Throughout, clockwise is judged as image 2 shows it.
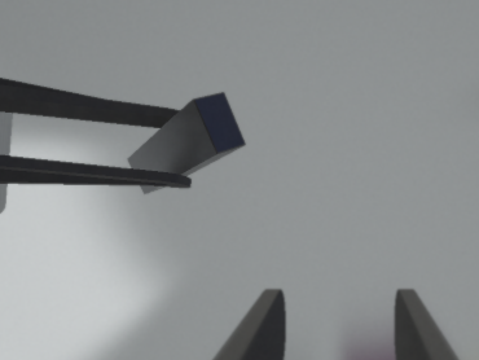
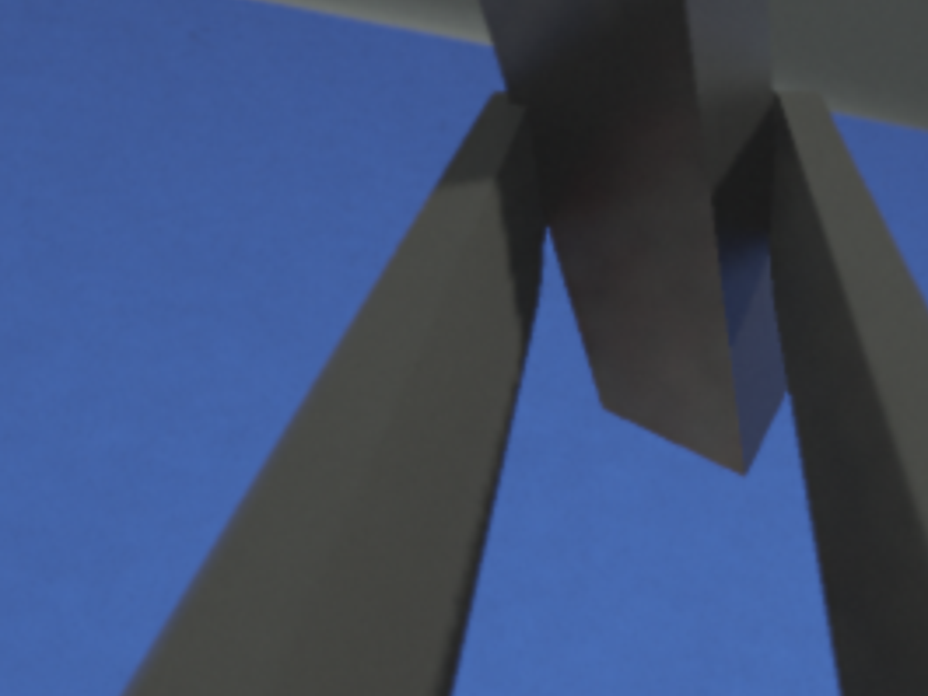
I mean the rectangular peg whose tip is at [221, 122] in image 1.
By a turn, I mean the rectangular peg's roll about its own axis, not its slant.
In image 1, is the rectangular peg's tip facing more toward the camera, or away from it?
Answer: Toward
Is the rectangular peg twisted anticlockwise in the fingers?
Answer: No
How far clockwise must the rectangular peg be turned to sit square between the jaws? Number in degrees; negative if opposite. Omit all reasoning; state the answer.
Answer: -28
